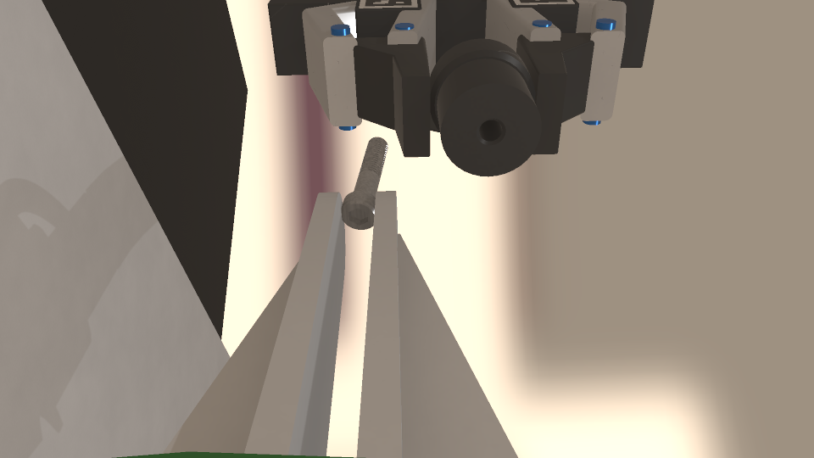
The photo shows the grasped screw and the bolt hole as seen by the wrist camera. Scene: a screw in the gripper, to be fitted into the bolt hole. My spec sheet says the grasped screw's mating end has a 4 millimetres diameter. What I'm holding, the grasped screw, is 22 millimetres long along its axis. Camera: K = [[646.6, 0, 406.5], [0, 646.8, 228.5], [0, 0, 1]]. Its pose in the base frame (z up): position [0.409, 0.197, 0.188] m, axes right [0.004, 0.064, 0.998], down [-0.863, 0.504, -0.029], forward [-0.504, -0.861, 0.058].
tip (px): (378, 145)
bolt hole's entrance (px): (491, 131)
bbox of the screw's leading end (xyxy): [367, 136, 388, 154]
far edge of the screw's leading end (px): (379, 154)
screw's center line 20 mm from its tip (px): (360, 210)
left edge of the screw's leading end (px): (367, 145)
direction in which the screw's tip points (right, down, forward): [0.11, -0.63, 0.76]
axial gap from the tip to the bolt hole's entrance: 0.3 cm
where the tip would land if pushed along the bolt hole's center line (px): (378, 139)
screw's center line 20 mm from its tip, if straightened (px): (374, 198)
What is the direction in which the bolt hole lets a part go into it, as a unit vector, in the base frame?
[0.04, -1.00, 0.05]
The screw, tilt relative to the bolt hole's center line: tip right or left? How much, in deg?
right, 8 degrees
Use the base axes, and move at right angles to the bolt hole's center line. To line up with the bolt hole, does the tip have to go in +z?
yes
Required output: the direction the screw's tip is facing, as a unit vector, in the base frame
[0.16, -0.97, 0.18]
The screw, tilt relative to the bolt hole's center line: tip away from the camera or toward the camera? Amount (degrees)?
toward, 6 degrees
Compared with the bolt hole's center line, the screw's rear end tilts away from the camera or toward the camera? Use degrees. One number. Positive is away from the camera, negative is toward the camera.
+6
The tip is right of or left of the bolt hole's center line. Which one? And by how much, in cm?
left, 2.2 cm
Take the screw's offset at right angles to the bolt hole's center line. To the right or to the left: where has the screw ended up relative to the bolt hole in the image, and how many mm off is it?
To the left, 22 mm
